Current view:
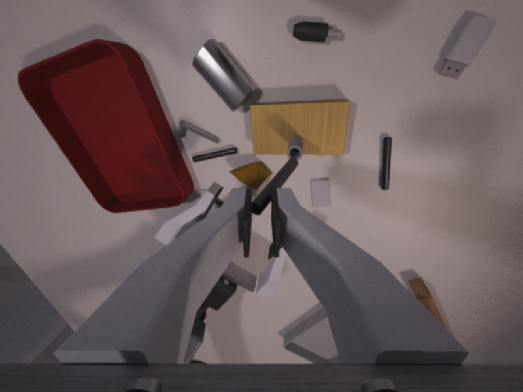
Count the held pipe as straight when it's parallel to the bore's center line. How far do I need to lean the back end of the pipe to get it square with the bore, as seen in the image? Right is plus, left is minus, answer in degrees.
16°

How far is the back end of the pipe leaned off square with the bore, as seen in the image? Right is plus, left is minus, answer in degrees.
-16°

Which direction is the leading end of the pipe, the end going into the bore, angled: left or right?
right

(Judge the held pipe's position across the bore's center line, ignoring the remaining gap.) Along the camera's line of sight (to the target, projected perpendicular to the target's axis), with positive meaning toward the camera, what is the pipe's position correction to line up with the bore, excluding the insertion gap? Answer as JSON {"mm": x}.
{"mm": -3.3}

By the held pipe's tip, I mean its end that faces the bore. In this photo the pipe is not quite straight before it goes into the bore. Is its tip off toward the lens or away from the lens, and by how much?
Toward the lens, 7°

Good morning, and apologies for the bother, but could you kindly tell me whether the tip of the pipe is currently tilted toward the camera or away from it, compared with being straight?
Toward

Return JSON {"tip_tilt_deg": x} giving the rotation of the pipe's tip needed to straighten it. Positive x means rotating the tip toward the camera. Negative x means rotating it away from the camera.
{"tip_tilt_deg": -7}
